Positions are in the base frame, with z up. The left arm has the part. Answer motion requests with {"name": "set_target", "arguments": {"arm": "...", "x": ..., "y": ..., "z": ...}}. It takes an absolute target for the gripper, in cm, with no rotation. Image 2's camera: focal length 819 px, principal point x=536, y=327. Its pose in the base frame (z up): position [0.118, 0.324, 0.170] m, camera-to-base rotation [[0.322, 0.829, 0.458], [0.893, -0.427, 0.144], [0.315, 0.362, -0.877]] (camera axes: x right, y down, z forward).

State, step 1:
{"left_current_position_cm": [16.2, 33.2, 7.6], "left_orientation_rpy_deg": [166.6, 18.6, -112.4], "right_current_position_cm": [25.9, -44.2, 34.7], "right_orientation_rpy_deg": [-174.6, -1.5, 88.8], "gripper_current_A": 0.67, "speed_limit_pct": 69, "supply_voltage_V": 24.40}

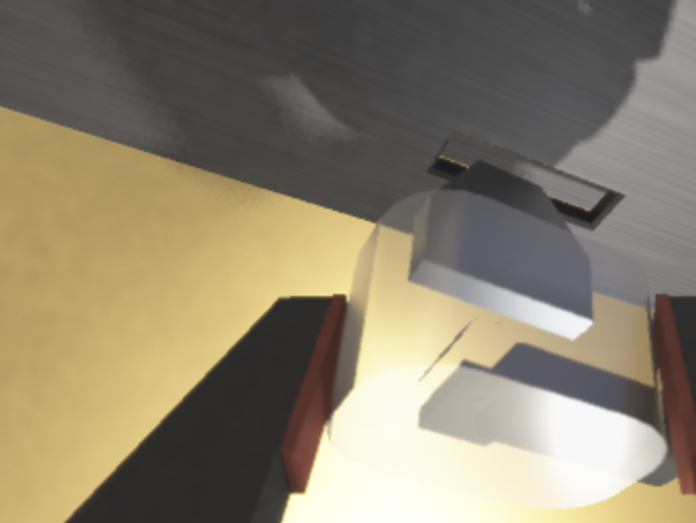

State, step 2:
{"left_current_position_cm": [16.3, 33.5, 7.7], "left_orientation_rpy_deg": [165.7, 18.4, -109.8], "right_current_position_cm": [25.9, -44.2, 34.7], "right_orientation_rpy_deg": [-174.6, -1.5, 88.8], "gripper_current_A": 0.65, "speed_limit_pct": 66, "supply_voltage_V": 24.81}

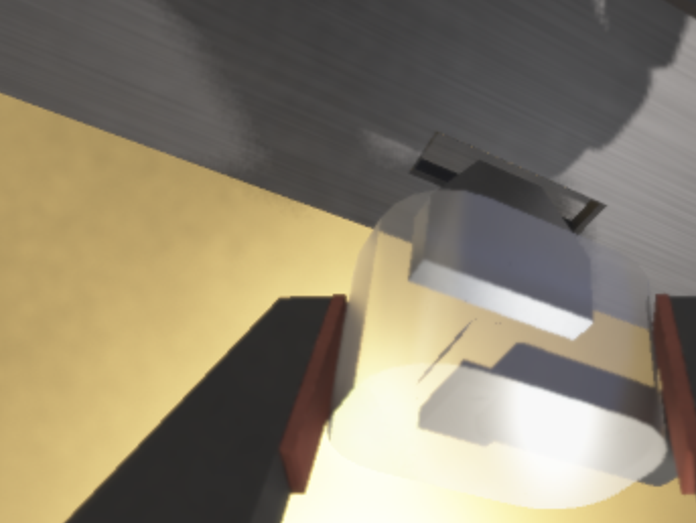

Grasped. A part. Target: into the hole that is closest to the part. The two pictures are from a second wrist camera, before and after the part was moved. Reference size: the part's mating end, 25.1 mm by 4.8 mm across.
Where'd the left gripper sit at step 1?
[16.2, 33.2, 7.6]

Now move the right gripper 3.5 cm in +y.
{"name": "set_target", "arguments": {"arm": "right", "x": 25.9, "y": -40.7, "z": 34.7}}

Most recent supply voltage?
24.81 V
